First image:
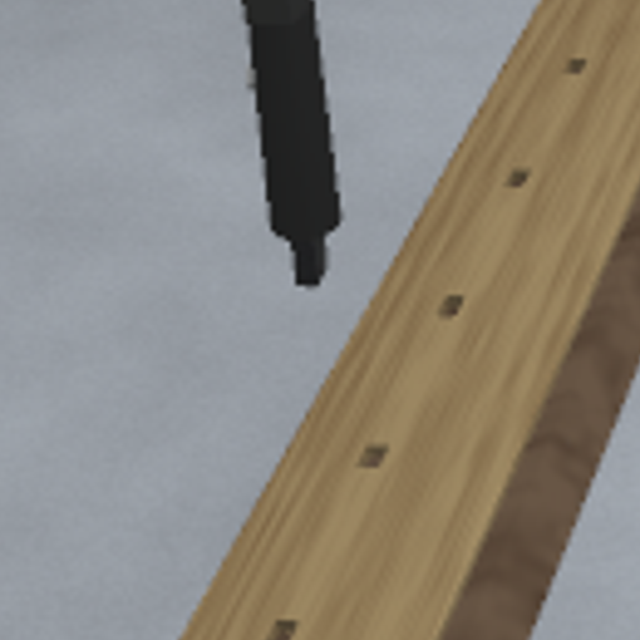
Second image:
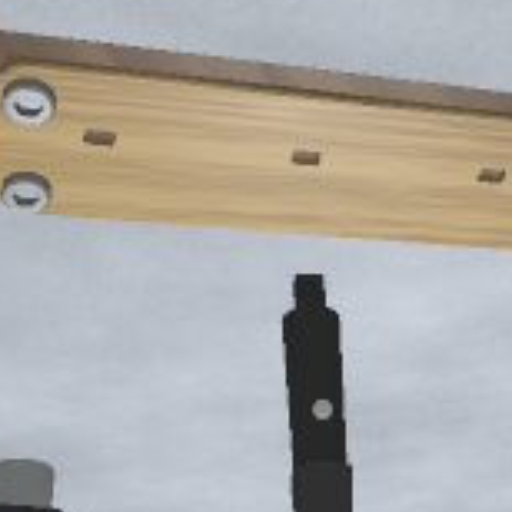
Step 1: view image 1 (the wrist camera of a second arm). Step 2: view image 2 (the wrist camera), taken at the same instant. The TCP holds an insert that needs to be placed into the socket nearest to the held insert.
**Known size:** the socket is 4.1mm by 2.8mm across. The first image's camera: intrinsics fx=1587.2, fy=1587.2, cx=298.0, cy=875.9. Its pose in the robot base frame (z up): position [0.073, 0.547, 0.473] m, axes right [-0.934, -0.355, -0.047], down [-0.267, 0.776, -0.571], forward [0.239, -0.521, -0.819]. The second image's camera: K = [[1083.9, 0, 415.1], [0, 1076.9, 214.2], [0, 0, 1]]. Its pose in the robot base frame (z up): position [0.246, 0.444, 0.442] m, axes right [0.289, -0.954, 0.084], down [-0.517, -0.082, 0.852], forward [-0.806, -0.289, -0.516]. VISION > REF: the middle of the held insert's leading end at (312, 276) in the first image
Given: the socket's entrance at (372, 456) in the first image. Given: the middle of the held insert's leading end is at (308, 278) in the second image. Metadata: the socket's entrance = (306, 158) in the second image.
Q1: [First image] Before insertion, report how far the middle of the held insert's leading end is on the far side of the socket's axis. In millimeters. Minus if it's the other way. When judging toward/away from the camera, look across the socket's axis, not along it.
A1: -1
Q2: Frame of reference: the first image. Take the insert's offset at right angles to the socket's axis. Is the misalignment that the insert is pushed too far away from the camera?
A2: No
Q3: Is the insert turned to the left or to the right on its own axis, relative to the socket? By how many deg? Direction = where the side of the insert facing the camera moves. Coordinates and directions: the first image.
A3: Hard to tell from this view: probably between 24 deg left and 10 deg right. I'd look again from closer, or from another side.
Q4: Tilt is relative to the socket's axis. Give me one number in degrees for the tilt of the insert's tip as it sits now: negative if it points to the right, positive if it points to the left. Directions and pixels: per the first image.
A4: +7°
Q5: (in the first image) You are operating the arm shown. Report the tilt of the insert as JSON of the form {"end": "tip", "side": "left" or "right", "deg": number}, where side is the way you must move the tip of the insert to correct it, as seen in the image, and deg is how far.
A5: {"end": "tip", "side": "right", "deg": 7}
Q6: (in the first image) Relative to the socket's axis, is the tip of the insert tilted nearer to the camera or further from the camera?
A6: Further
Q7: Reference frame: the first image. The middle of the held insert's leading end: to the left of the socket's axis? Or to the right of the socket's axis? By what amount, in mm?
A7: 1 mm left
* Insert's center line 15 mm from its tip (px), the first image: (295, 132)
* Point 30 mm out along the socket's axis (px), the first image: (308, 208)
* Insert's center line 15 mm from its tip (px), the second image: (314, 383)
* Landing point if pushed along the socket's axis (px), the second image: (295, 154)
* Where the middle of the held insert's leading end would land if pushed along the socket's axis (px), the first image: (363, 465)
